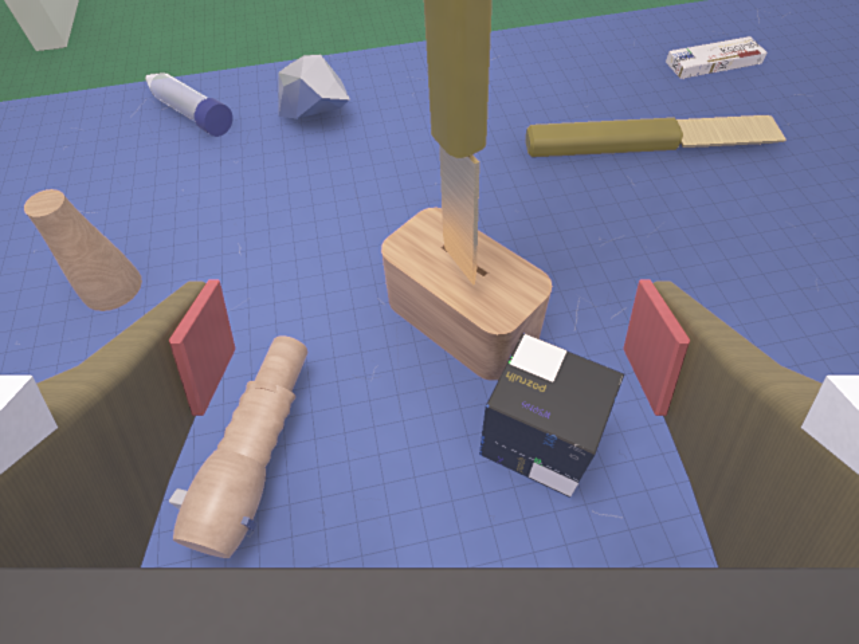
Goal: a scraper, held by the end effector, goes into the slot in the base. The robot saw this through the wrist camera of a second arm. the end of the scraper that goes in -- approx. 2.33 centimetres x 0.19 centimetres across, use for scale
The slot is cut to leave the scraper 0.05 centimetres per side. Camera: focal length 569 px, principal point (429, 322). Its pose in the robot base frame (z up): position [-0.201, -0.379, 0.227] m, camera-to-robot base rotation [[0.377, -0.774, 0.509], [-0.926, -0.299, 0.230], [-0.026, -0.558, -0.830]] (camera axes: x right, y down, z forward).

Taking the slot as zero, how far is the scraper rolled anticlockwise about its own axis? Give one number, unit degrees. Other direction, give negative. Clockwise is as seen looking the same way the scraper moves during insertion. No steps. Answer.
-19
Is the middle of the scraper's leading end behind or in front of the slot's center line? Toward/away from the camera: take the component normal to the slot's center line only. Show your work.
Tip at (459, 266), slot at (464, 259)
Gap along the axis ≈ 9.4 mm
Pushed straight in, it lands at (459, 280)
Its miss has a component of 20.7 px toward the viewer
Scale that way ≈ 1.83 px/mm
Offset = 20.7 / 1.83 = 11.3 mm
So: in front
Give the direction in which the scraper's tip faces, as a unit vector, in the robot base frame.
[-0.02, -0.03, -1.00]
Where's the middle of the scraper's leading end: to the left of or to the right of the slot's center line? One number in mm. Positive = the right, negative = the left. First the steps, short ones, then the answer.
Tip at (459, 266), slot at (464, 259)
Gap along the axis ≈ 9.4 mm
Pushed straight in, it lands at (459, 280)
Its miss has a component of 4.4 px to the left
Scale that way ≈ 2.35 px/mm
Offset = 4.4 / 2.35 = 1.9 mm
So: -1.9
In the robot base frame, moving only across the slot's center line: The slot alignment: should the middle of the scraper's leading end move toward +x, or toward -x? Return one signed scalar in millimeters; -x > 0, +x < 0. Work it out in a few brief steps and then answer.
Move to the right ≈ 1.9 mm, along [0.32, -0.95, 0.00]
Move away from the viewer ≈ 11.3 mm, along [0.95, 0.32, 0.00]
x: 1.9 × 0.32 + 11.3 × 0.95 = 11.3 mm
So: -11.3
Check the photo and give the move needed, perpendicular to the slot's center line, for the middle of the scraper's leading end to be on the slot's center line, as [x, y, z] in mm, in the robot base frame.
[11.3, 1.9, 0.0]
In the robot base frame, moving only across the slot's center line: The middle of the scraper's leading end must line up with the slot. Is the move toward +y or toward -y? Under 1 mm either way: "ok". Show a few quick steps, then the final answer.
Move to the right ≈ 1.9 mm, along [0.32, -0.95, 0.00]
Move away from the viewer ≈ 11.3 mm, along [0.95, 0.32, 0.00]
y: 1.9 × -0.95 + 11.3 × 0.32 = 1.8 mm
So: +y
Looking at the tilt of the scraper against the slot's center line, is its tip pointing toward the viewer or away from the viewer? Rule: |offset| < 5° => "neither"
neither
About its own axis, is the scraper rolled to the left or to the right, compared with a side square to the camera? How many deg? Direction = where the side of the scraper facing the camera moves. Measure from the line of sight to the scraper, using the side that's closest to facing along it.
30° right
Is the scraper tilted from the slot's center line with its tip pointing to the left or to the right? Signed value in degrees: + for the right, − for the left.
1
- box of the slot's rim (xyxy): [441, 243, 488, 276]
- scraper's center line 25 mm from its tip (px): (459, 221)
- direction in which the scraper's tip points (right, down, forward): [0.05, 0.58, 0.81]
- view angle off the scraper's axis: 41°
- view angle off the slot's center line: 40°
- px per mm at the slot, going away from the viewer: 1.8
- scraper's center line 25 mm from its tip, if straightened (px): (460, 222)
